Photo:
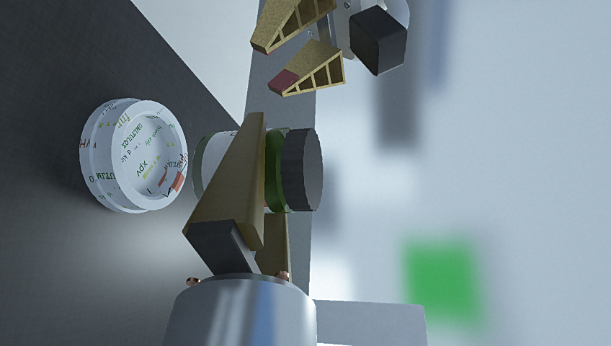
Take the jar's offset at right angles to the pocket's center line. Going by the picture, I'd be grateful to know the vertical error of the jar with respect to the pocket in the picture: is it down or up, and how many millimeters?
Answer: Down, 11.9 mm

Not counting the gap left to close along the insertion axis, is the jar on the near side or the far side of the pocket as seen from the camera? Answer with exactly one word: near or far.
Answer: far

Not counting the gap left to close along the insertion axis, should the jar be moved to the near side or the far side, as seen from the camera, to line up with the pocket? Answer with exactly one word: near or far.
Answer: near

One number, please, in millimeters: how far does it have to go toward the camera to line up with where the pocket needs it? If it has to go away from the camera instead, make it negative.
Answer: +1.9 mm

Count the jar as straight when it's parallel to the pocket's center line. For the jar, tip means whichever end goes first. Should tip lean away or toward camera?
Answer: toward

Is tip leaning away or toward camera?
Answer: away

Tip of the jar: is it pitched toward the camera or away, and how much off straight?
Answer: Away, 5°
